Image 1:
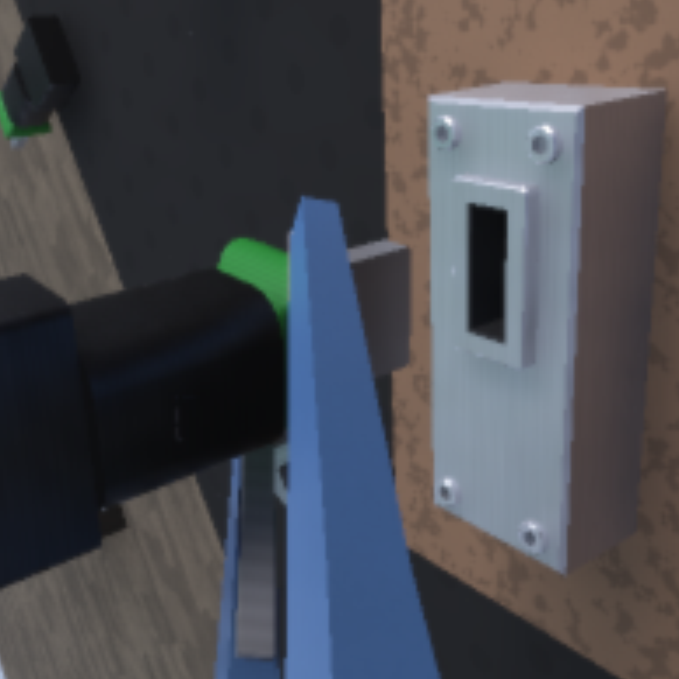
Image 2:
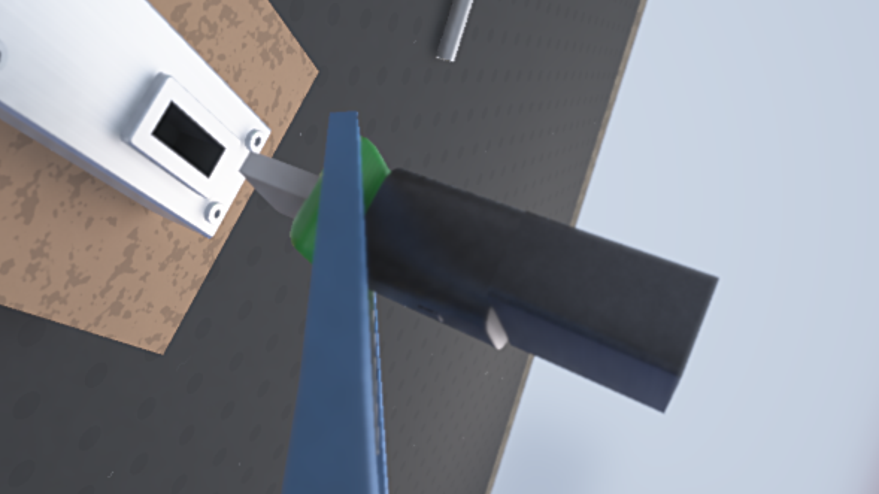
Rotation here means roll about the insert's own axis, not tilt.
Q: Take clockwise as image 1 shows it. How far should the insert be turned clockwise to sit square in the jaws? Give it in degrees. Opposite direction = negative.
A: 24.7

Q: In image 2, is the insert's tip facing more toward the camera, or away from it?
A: Away
